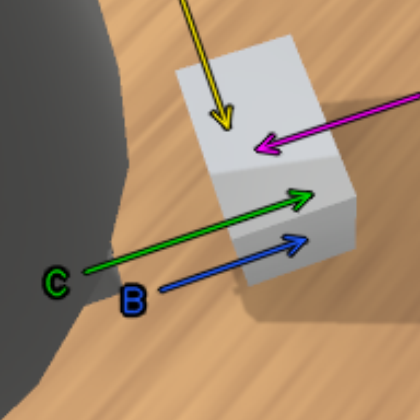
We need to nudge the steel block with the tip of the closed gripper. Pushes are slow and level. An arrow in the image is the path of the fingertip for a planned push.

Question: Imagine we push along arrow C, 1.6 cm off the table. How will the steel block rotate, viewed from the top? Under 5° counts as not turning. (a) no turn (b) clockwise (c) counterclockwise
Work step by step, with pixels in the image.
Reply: The push goes from (85, 272) to (309, 194).
In the image, it goes mostly right.
The center of mass is at (269, 164).
The push's line passes below the center of mass.
Pushing right, below the center of mass, turns it counterclockwise.
Answer: c
